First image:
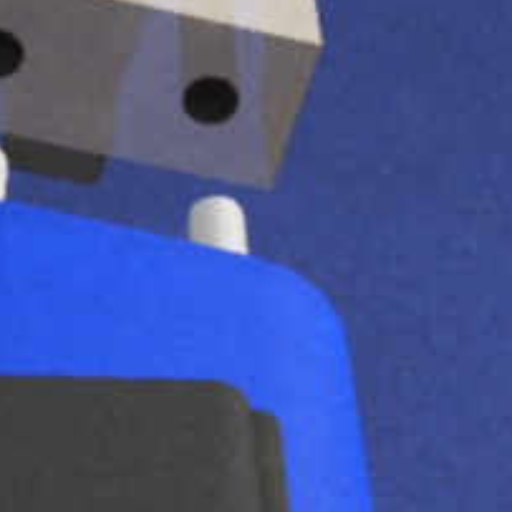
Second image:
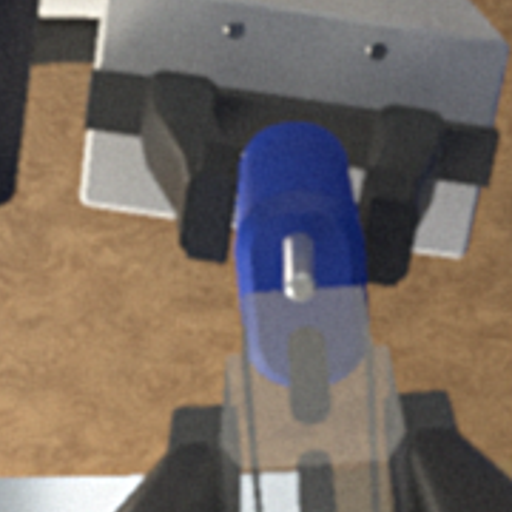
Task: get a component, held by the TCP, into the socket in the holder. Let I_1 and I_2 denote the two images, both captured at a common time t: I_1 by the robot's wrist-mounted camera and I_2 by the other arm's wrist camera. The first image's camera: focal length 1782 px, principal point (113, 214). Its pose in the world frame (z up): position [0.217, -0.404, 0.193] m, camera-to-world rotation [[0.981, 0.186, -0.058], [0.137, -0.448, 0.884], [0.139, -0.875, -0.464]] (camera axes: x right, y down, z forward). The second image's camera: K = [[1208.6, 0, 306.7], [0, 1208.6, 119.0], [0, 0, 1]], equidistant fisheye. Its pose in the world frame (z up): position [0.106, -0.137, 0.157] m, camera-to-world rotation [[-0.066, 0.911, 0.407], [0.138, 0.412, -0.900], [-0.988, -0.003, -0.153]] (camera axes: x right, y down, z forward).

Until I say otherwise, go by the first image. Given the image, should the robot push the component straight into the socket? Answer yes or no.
Yes. It's lined up and straight, so push it straight in.
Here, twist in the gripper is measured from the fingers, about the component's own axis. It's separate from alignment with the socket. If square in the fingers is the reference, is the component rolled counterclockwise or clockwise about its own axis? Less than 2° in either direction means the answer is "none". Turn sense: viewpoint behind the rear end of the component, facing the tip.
clockwise
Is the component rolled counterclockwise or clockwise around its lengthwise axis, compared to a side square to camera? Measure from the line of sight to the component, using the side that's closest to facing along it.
clockwise
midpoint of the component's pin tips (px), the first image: (98, 189)
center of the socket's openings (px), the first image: (103, 77)
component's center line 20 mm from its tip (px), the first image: (93, 351)
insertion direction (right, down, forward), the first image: [0.01, -0.57, 0.82]
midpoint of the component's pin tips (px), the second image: (306, 347)
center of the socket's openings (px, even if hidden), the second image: (310, 405)
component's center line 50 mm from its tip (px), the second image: (299, 226)
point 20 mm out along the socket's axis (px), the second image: (306, 339)
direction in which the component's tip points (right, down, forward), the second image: [0.03, 0.27, -0.96]
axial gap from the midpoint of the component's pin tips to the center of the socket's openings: 1.7 cm
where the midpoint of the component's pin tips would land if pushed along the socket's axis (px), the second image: (310, 404)
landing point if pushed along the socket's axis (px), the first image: (102, 77)
